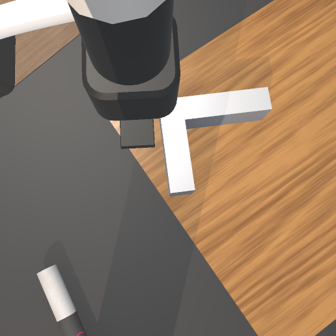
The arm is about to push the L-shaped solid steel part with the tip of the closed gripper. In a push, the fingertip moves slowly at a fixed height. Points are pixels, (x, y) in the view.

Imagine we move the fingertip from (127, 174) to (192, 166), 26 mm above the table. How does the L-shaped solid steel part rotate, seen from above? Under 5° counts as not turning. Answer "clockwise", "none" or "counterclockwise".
counterclockwise
